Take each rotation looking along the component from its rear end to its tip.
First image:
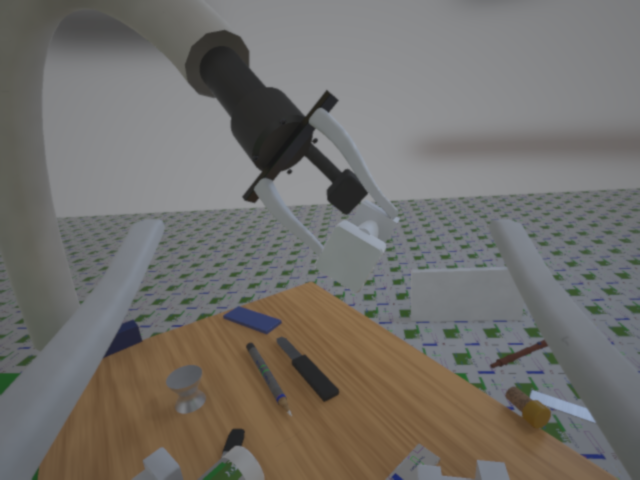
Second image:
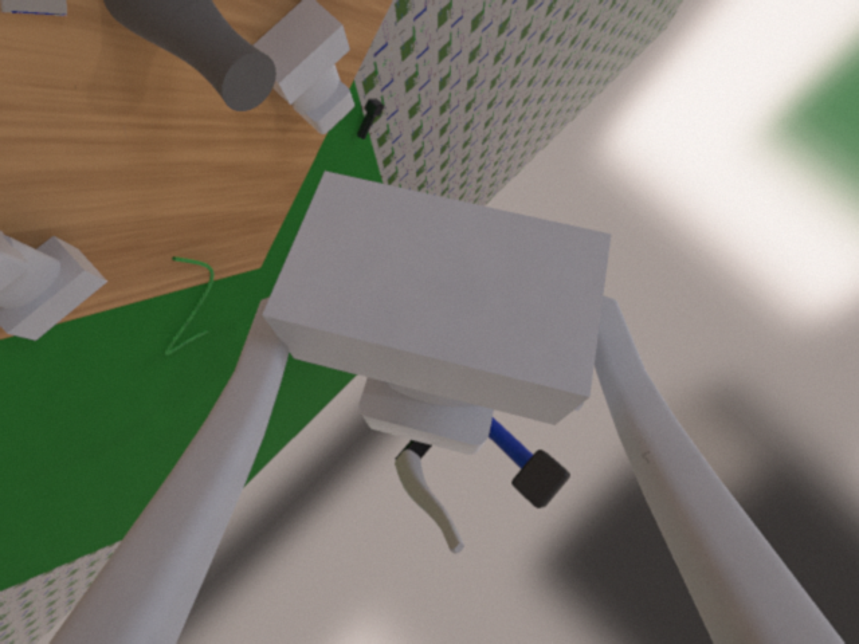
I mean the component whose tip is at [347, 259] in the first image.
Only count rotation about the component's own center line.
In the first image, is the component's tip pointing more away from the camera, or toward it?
Toward
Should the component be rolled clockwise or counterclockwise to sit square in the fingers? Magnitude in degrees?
Counterclockwise, 15°
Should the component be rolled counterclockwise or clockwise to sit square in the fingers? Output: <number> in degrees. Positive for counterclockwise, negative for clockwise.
15
